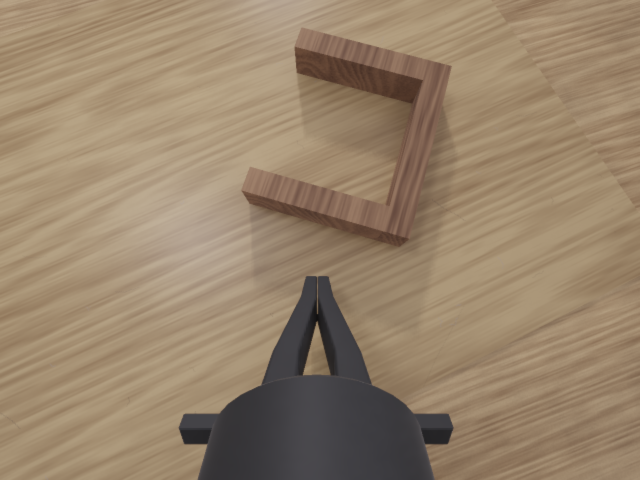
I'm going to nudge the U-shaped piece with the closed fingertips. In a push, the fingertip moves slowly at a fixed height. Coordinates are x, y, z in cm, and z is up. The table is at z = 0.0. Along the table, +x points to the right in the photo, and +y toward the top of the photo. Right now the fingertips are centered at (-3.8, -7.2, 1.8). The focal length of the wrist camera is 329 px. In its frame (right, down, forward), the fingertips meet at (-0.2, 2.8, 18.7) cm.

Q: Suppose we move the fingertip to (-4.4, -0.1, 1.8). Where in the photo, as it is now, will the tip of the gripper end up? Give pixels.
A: (307, 174)

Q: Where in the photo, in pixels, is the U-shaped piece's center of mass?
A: (368, 140)

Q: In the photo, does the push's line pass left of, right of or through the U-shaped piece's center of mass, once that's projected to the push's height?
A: Left of it

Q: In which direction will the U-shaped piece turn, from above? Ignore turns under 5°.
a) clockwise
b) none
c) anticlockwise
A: a
